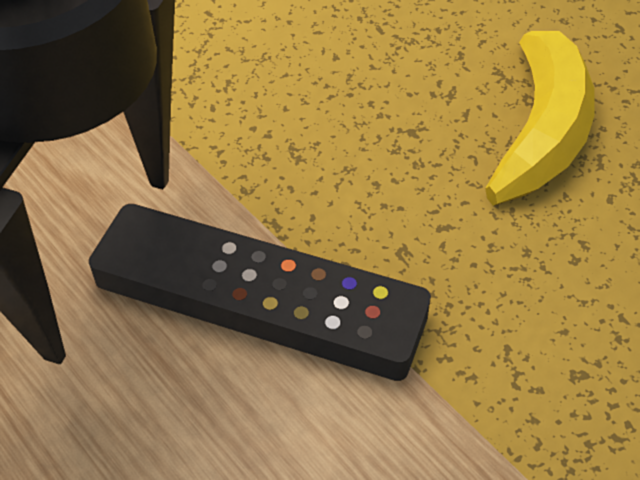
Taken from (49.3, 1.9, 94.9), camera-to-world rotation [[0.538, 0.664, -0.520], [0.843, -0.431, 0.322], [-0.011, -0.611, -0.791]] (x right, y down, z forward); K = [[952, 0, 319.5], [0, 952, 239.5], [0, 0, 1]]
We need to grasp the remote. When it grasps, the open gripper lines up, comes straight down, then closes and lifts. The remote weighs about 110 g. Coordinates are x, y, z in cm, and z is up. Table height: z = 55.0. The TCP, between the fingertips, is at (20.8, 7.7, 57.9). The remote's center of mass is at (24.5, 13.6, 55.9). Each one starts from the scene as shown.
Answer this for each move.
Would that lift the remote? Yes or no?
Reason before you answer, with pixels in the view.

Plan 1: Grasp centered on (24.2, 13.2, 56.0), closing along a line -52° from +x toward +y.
Open fingertips: (206, 373) and (286, 210)
Their height above the table: 1.0 cm
Way in: clear.
The fingers overlap it by 0.8 cm from their tips.
Width at the pads: 4.4 cm
Once gripped, the pads press on it head-on.
Weight: about 110 g
Center of mass: (257, 287), 0.4 cm horizontally from the middle of where it's gripped
The pads can hold that.
Answer: Yes

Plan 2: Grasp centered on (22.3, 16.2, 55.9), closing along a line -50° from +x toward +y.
Open fingertips: (246, 316) and (312, 165)
Their height above the table: 0.9 cm
Way in: a finger hits the remote at (238, 306).
Answer: No

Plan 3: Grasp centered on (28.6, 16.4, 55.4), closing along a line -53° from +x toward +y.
Open fingertips: (313, 416) and (383, 246)
Their height above the table: 0.4 cm
Way in: clear.
The fingers overlap it by 1.4 cm from their tips.
Width at the pads: 4.4 cm
Once gripped, the pads press on it head-on.
Weight: about 110 g
Center of mass: (257, 287), 5.0 cm horizontally from the middle of where it's gripped
The pads can hold that.
Answer: Yes

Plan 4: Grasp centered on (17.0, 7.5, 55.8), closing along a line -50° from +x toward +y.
Open fingertips: (37, 322) and (127, 171)
Their height above the table: 0.8 cm
Way in: clear.
Between the pads: nothing. They close 0.7 cm to the side of it.
Answer: No

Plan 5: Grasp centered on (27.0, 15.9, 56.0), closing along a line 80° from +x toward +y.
Open fingertips: (223, 335) and (418, 266)
Their height above the table: 1.0 cm
Way in: clear.
The fingers overlap it by 0.8 cm from their tips.
They meet a corner or a slope.
That's too steep for friction to hold.
Answer: No

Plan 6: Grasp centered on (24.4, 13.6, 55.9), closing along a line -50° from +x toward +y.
Open fingertips: (220, 373) and (292, 209)
Their height above the table: 0.9 cm
Way in: clear.
The fingers overlap it by 0.9 cm from their tips.
Width at the pads: 4.4 cm
Once gripped, the pads press on it head-on.
Weight: about 110 g
Center of mass: (257, 287), 0.0 cm horizontally from the middle of where it's gripped
The pads can hold that.
Answer: Yes
